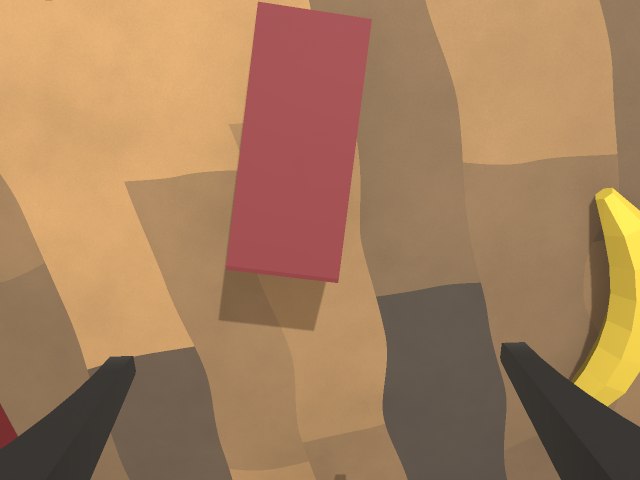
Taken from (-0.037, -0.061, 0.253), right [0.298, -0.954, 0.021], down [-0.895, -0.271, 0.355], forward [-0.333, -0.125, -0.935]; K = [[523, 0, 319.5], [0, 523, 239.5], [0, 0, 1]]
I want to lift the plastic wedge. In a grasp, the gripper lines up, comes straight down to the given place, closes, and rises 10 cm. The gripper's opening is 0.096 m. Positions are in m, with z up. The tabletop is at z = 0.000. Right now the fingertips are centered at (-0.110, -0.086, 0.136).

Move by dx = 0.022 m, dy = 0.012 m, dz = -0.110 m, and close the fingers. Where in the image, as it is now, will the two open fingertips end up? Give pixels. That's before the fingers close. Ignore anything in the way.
(192, 173) and (410, 166)

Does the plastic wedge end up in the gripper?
No

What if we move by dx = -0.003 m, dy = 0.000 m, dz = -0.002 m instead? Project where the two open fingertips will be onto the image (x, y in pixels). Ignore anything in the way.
(134, 368) and (492, 356)

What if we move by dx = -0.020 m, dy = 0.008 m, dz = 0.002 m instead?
(89, 420) and (446, 407)

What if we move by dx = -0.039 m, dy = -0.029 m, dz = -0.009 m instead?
(214, 473) and (524, 461)

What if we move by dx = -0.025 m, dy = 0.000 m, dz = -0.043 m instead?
(159, 351) and (430, 341)
